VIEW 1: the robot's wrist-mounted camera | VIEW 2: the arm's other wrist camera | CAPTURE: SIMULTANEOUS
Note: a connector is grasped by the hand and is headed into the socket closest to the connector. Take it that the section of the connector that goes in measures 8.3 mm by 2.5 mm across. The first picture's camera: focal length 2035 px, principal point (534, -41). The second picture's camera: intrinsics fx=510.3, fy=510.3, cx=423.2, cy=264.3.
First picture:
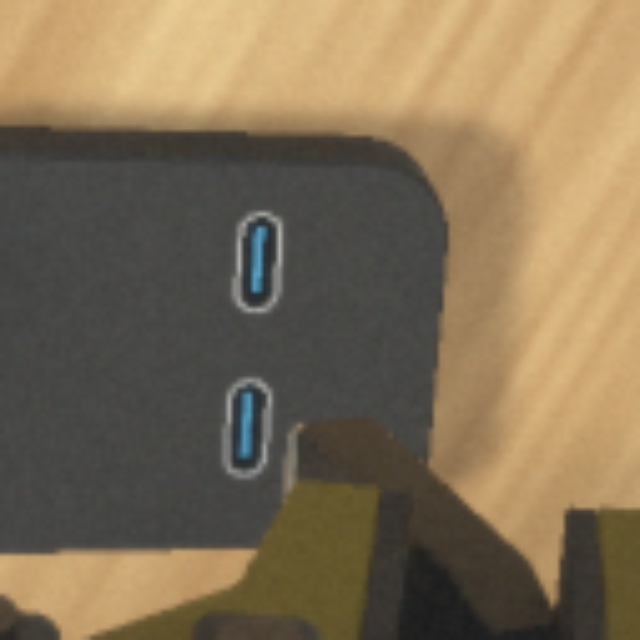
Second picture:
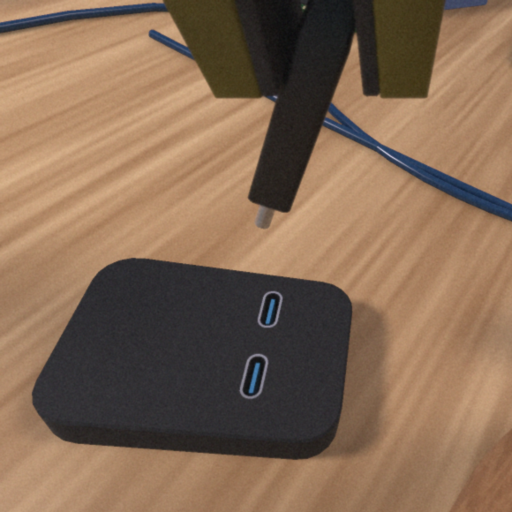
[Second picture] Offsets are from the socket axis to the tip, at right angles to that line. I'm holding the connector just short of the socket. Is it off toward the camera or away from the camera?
It's off toward the camera.
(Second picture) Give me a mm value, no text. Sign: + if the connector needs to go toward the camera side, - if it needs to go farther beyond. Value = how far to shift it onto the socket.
-5.0
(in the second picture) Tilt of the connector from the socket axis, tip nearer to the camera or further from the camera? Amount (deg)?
nearer, 1°
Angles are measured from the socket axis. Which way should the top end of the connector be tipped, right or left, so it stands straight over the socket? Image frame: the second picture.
It should be tipped left.
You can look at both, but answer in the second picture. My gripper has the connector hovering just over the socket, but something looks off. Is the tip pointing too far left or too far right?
Too far left.
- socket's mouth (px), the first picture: (258, 262)
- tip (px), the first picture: (298, 472)
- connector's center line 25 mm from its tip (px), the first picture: (425, 609)
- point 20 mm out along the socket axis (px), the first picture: (280, 343)
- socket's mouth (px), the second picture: (270, 309)
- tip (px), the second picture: (265, 213)
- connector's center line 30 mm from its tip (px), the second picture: (320, 48)
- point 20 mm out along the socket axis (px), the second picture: (269, 248)
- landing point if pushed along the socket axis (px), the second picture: (267, 328)
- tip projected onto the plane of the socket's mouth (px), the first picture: (258, 313)
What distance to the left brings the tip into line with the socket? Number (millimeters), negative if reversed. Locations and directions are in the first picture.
-1.2
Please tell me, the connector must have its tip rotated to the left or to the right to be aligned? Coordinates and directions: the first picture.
To the right.
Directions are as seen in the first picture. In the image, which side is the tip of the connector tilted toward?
Left
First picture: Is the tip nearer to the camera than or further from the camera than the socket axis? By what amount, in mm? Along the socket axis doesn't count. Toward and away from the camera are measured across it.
further, 4.9 mm
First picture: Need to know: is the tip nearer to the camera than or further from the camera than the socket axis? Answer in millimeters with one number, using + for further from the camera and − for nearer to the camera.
4.9
